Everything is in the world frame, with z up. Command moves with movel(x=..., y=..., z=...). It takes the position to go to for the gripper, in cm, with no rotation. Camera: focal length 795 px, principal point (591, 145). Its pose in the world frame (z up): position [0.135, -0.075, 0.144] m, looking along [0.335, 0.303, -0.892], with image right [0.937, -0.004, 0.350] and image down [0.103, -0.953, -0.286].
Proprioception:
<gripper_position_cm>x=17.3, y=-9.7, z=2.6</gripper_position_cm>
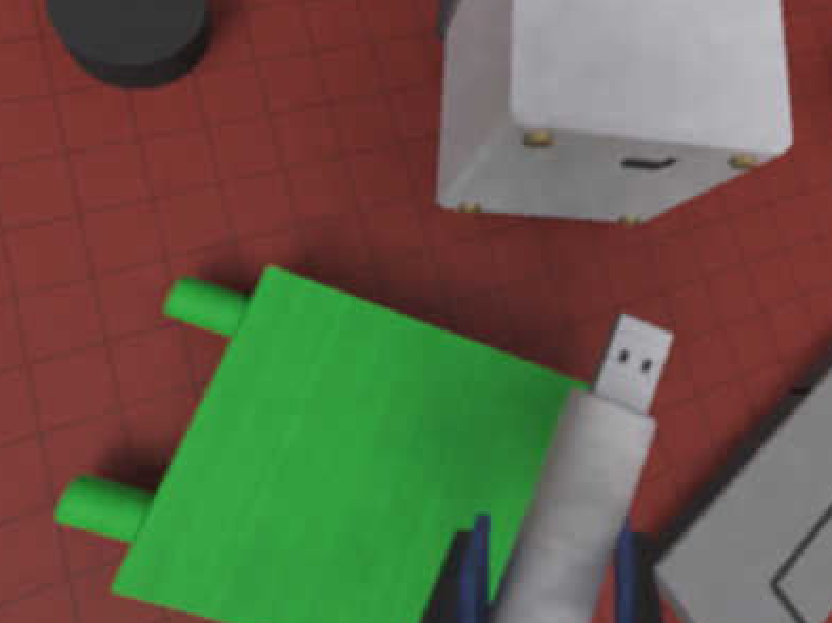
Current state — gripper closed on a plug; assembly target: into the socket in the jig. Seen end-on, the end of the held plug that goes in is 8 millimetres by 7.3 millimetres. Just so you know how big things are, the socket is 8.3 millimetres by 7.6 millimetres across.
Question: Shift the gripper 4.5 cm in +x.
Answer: movel(x=21.8, y=-9.7, z=2.6)
